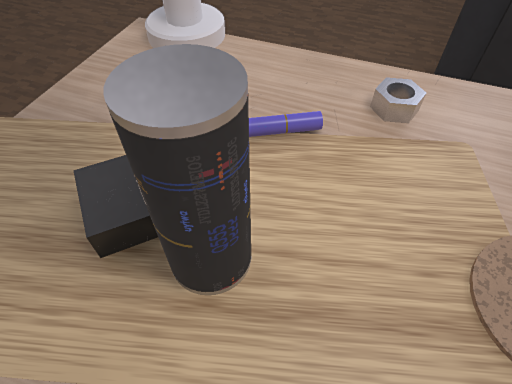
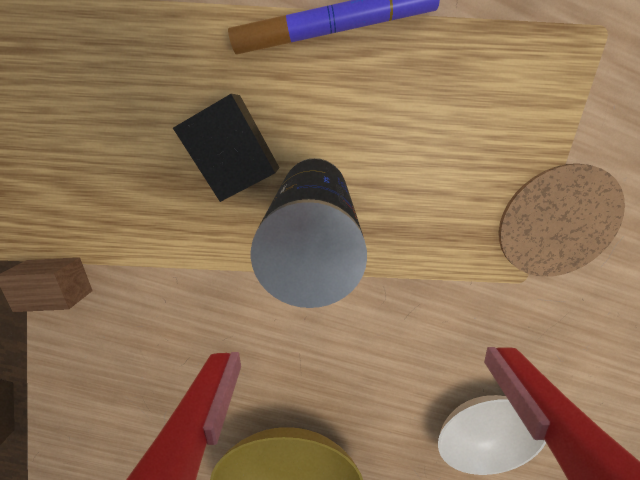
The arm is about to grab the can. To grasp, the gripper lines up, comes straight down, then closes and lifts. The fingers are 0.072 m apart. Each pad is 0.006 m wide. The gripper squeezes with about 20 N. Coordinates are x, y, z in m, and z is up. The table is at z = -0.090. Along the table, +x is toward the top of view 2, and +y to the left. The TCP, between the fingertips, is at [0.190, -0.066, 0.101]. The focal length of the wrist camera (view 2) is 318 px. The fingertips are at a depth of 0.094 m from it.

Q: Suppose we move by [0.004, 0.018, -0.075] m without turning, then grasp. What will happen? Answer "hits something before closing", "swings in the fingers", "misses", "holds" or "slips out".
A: holds

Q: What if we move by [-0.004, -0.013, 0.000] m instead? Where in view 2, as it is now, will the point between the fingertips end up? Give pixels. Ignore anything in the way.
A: [404, 366]

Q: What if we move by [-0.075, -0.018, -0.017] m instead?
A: [390, 463]
